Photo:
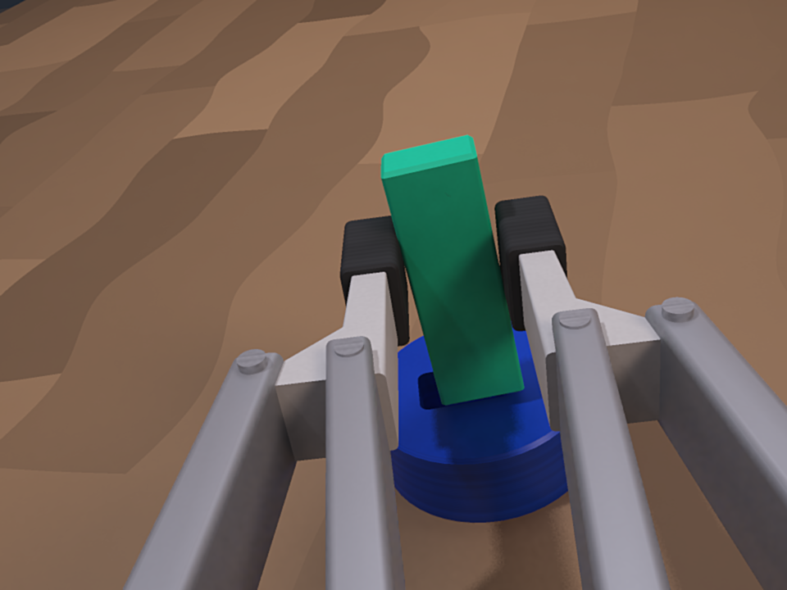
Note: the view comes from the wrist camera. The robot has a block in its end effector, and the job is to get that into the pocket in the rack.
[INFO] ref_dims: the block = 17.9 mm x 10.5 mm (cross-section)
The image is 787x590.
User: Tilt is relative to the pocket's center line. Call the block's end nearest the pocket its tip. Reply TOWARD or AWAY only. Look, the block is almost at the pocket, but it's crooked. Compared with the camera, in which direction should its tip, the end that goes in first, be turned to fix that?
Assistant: AWAY
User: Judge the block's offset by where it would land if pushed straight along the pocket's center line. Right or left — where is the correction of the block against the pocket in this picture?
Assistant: Left
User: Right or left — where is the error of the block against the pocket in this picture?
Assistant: Right
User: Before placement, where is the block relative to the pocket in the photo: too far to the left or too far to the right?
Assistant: It's too far to the right.
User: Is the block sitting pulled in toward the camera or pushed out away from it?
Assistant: Pulled in toward the camera, 4.6 mm.
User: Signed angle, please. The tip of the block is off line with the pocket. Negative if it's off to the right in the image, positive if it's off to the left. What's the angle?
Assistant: -2°
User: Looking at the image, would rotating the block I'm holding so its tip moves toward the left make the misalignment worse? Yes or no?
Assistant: No
